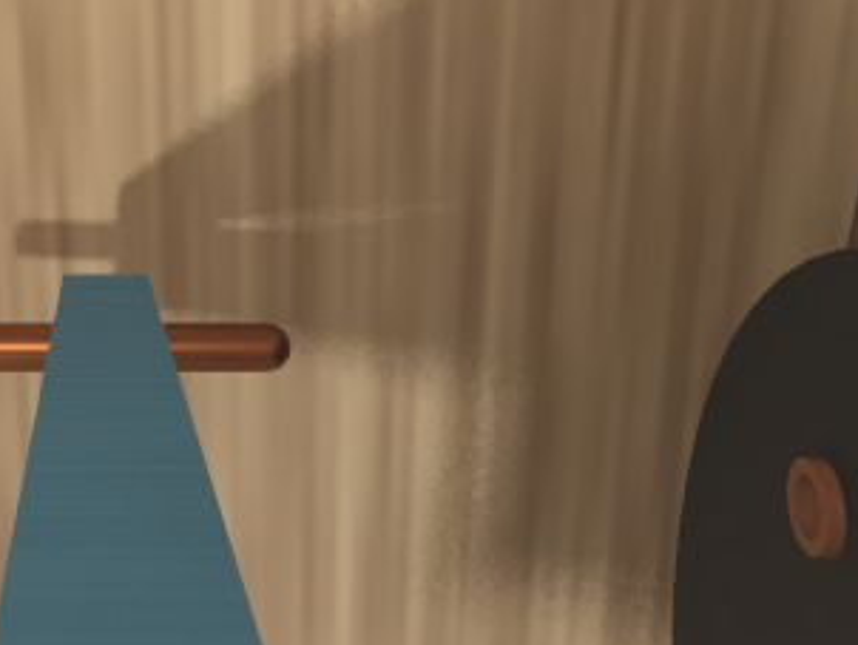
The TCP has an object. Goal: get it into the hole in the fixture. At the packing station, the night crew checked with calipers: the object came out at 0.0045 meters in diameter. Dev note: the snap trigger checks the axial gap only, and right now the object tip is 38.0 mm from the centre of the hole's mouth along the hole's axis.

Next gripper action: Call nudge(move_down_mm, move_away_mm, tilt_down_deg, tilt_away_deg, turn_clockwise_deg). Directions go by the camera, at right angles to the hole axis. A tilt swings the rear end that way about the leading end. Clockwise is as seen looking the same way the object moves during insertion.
nudge(11.0, -23.1, -3, 1, 0)
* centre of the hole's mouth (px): [806, 506]
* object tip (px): [290, 347]
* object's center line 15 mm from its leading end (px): [134, 347]
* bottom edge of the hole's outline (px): [810, 539]
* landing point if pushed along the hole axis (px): [690, 365]
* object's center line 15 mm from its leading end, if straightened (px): [134, 340]
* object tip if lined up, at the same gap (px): [323, 483]
